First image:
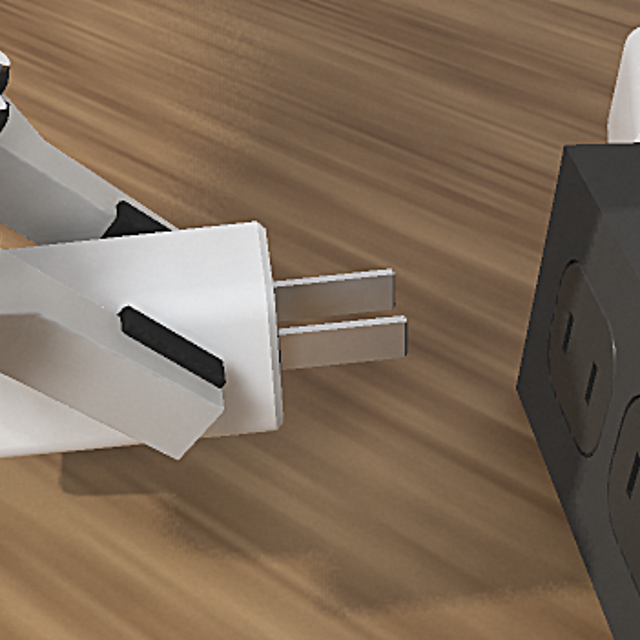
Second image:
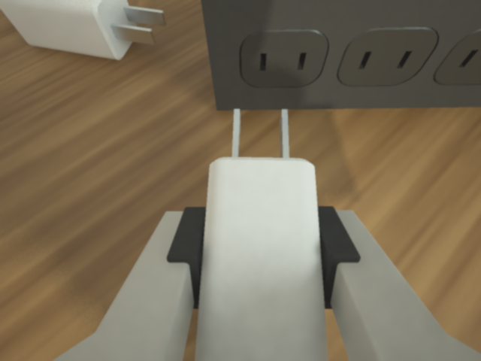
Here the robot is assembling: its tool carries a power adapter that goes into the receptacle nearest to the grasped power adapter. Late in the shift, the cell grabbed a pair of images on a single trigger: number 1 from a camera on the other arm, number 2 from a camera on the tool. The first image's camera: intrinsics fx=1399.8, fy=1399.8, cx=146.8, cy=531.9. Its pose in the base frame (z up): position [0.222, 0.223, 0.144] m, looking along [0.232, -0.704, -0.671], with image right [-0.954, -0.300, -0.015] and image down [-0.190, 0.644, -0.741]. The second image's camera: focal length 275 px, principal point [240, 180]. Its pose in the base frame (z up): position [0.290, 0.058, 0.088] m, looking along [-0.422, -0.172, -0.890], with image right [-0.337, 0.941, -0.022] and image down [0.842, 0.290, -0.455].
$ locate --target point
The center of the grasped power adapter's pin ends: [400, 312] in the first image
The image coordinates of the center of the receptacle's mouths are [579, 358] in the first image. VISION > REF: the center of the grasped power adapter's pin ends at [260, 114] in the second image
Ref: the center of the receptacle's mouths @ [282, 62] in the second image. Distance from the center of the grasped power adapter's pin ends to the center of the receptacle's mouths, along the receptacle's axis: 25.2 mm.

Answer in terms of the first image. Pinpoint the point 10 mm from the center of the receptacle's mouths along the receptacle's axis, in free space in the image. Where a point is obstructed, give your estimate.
[511, 360]
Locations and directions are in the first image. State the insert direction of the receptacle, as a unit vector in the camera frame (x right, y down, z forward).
[1.00, -0.04, 0.02]
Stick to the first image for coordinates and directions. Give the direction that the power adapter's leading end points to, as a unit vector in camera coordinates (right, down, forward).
[0.99, -0.10, -0.08]
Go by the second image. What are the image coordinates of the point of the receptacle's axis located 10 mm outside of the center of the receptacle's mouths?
[284, 84]
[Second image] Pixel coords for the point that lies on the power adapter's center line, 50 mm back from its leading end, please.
[259, 313]
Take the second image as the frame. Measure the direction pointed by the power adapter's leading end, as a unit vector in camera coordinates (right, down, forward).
[0.03, -0.93, 0.36]
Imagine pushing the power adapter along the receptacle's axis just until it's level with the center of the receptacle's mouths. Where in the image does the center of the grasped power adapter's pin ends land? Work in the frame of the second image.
[257, 53]
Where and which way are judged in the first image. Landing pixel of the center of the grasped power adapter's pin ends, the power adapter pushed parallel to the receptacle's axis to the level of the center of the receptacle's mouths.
[569, 306]
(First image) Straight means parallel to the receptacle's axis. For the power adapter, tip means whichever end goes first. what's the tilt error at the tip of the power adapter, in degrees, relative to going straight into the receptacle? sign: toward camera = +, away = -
+4.9°
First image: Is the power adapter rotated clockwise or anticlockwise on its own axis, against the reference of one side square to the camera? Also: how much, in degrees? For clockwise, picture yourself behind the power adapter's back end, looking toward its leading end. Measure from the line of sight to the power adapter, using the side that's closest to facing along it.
Clockwise, 34.2°
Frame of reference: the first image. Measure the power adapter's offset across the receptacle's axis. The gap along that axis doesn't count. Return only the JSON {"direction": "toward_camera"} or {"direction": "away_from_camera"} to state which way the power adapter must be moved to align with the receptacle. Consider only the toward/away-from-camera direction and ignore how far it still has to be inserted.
{"direction": "toward_camera"}
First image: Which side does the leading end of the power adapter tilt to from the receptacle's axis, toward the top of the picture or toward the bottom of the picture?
Up
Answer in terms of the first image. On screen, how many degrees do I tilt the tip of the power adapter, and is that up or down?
4.1°, down
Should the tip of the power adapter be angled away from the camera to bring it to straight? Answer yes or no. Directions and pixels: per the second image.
yes
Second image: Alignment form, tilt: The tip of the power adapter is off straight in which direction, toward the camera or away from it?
The tip is off straight by 5.9° toward the camera.
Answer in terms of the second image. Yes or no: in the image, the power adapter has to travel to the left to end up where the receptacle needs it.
No
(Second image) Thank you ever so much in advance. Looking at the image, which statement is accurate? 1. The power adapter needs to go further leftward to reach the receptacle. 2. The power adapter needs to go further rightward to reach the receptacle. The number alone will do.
2
